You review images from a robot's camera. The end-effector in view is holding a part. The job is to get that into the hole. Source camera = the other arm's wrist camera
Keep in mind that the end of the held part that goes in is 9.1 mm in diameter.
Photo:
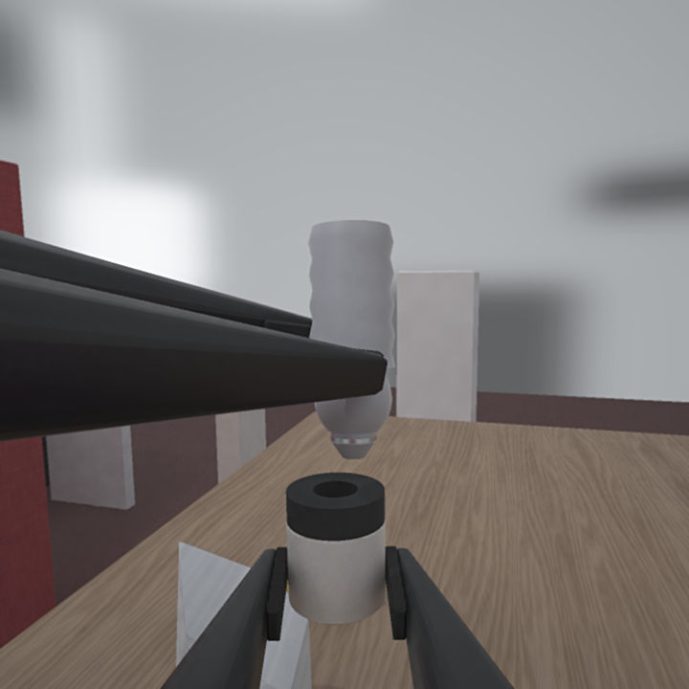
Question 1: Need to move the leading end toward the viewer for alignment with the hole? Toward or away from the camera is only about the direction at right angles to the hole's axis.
No
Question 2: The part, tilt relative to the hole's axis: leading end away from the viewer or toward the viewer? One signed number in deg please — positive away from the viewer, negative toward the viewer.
-5
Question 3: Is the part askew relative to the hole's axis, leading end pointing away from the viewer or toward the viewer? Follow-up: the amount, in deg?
5 deg toward
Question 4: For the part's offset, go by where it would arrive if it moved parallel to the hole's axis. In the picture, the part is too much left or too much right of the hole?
Too much right
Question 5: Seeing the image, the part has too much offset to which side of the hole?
The right
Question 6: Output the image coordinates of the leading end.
(353, 456)
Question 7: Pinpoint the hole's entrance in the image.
(335, 488)
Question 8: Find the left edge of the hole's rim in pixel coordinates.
(312, 489)
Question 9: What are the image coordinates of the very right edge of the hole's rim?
(358, 488)
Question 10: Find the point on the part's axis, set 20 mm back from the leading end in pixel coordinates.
(352, 356)
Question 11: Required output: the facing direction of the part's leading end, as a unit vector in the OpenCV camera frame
[0.01, 1.00, 0.02]
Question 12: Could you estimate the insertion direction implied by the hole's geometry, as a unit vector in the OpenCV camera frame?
[0.01, 0.99, 0.10]
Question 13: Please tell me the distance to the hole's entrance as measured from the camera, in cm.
11.8 cm
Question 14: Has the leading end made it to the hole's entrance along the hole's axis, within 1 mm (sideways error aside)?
No
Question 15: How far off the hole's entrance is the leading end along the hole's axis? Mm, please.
9.0 mm
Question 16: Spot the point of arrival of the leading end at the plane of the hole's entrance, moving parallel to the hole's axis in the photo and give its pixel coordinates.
(354, 500)
